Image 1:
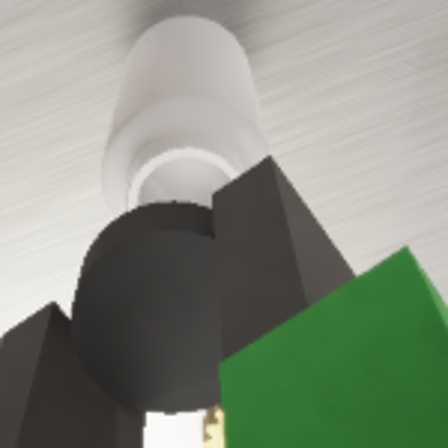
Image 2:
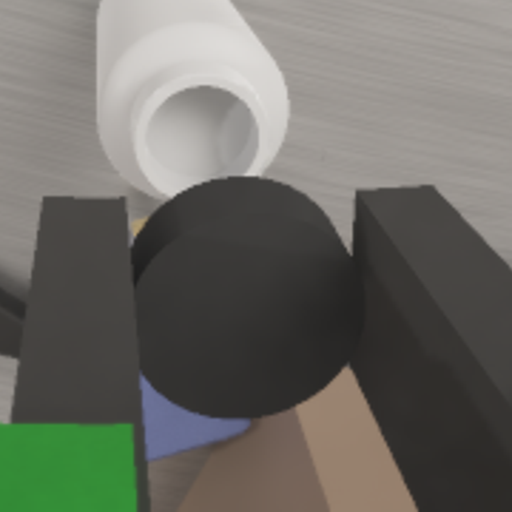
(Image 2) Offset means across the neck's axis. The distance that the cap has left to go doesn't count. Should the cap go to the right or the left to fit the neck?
It should go to the right.
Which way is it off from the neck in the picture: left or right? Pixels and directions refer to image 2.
Left
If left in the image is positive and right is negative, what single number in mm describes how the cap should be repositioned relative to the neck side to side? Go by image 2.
-1.3 mm
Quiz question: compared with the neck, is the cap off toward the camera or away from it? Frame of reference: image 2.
Away from it
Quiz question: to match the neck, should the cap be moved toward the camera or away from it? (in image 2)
Toward it
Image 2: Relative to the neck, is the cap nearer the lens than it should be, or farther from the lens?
Farther
